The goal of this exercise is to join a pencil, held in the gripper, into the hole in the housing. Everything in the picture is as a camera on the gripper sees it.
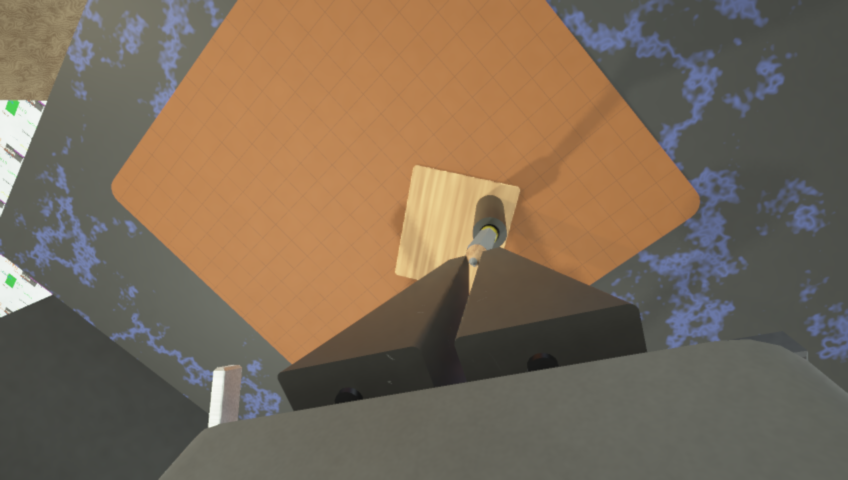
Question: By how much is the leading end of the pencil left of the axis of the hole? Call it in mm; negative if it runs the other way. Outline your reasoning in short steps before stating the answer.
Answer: Leading end at (488, 234), hole at (489, 233)
Gap along the axis ≈ 3.4 mm
Pushed straight in, it lands at (488, 232)
Its miss has a component of 0.9 px left
Scale that way ≈ 1.8 px/mm
Offset = 0.9 / 1.8 = 0.5 mm
=> 0.5
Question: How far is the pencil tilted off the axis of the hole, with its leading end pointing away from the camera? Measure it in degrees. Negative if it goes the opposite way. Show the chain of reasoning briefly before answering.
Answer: If it were straight, the pencil would be seen about 18° from end-on
It's seen about 7° from end-on
Its rear end leans 18 - 7 = 11° toward the camera, so its leading end points away from the camera
=> 11
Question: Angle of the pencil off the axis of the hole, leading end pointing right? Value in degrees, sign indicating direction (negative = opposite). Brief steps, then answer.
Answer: Leading end at (488, 234)
50 mm back along its center line: (481, 247)
If it were straight, that would be at (488, 270)
The difference has a component of 7.2 px left
At about 2.33 px/mm, that's 7.2 / 2.33 = 3.1 mm
Its rear end leans asin(3.1 / 50) = 4° that way, so its leading end points right
=> 4
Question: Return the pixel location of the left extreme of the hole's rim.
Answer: (479, 233)
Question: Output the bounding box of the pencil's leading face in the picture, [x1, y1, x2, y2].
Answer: [481, 227, 495, 241]
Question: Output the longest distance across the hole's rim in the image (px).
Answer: 20 px
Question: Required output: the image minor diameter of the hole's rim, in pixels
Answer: 19 px
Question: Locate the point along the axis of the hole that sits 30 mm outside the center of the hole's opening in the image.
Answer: (489, 252)
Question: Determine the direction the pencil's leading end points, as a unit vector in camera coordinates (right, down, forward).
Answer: [0.22, -0.13, 0.97]
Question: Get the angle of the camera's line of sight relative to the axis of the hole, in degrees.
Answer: 18°
